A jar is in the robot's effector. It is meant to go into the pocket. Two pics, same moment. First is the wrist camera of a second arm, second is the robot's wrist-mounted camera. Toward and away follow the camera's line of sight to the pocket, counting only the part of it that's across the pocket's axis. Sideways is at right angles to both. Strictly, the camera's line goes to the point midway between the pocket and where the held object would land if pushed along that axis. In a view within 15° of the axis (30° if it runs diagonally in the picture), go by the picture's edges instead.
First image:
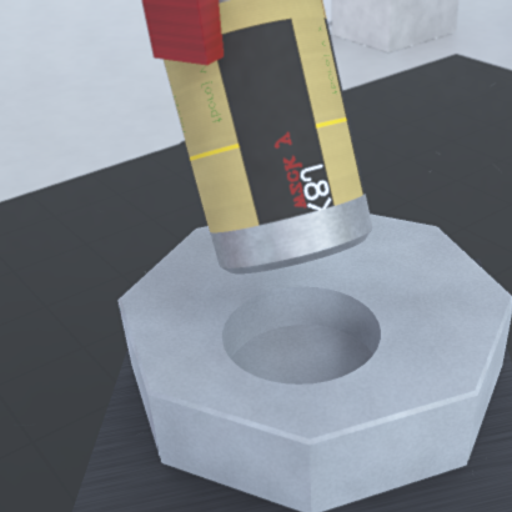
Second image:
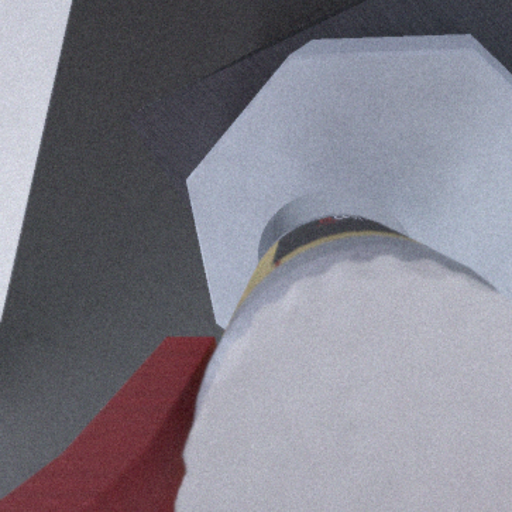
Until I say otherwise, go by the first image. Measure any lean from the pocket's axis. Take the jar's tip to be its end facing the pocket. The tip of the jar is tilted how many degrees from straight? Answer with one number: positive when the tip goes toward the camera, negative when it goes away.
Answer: +24°
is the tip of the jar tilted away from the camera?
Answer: no
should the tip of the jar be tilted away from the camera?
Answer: yes
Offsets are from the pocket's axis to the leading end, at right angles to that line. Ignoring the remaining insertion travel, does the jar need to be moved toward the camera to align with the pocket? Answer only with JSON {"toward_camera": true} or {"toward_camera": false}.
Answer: {"toward_camera": true}
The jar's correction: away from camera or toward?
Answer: Toward the camera.
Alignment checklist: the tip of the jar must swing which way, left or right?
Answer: left
